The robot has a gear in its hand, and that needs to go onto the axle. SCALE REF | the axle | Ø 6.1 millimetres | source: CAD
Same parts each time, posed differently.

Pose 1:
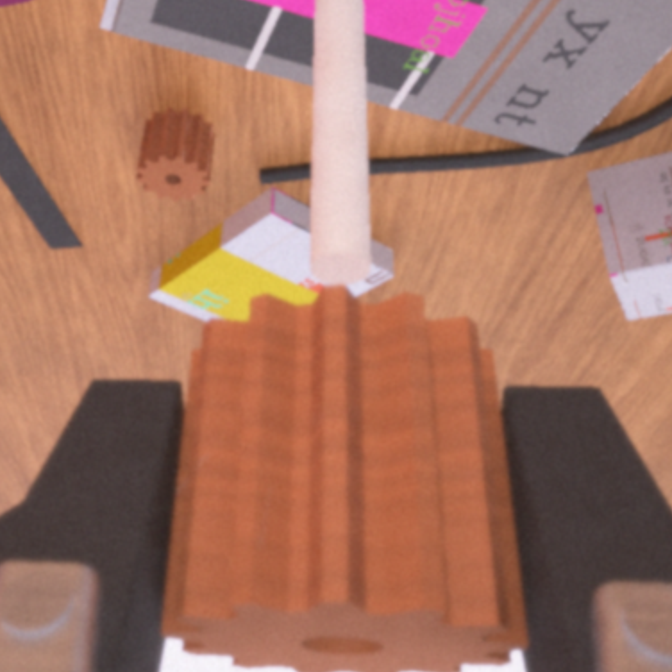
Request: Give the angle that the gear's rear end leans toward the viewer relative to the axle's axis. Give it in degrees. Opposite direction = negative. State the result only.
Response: 0
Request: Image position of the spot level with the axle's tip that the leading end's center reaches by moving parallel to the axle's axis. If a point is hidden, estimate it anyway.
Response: (340, 269)
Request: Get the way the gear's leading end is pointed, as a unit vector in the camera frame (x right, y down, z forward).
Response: [0.05, -0.78, 0.62]

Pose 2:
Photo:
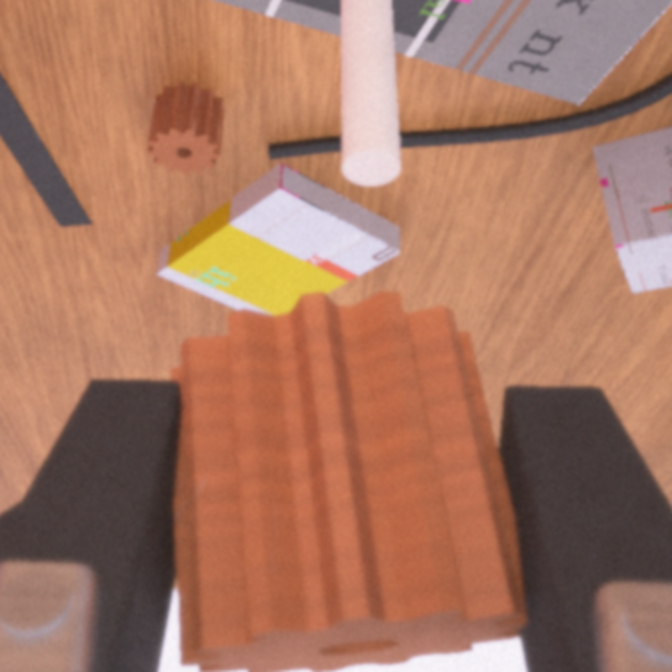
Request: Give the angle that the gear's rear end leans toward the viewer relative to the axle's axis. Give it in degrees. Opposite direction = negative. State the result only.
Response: -3
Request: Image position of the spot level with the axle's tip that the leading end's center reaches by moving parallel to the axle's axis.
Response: (322, 183)
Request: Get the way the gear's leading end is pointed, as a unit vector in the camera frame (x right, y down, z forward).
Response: [-0.09, -0.81, 0.58]

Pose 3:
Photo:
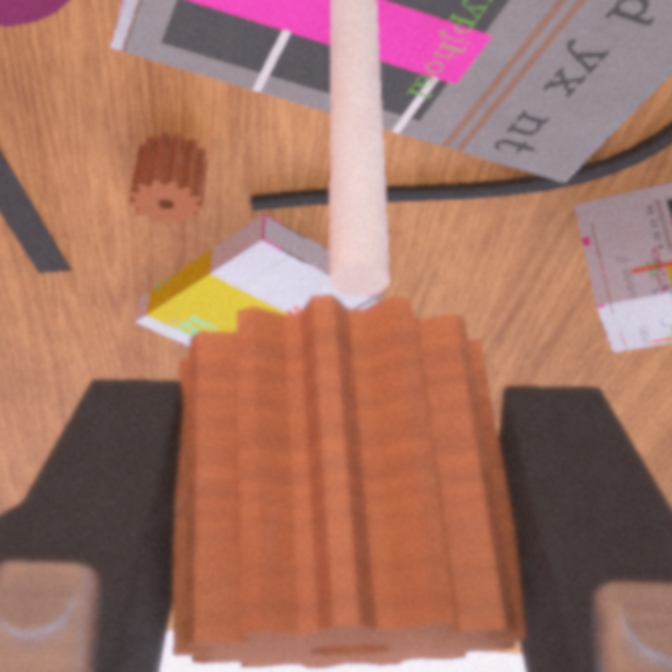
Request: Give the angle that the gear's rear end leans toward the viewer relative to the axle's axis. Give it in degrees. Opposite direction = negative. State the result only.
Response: -7
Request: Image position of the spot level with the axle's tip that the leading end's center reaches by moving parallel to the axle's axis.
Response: (329, 264)
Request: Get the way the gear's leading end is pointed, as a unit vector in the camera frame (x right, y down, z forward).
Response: [-0.03, -0.83, 0.56]

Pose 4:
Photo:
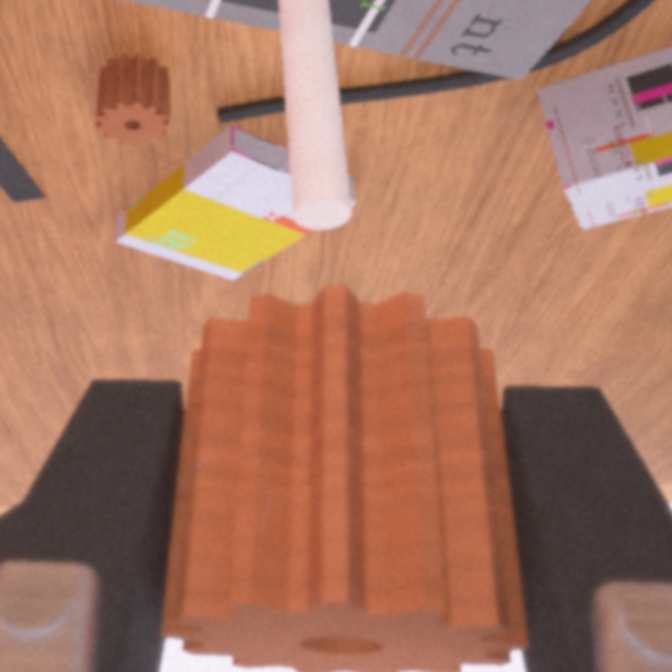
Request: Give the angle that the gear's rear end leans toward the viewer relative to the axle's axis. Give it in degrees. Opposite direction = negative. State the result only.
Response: +5
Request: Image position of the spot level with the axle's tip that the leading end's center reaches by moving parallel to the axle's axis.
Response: (326, 207)
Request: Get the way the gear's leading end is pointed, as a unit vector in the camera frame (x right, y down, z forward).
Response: [0.05, -0.78, 0.62]
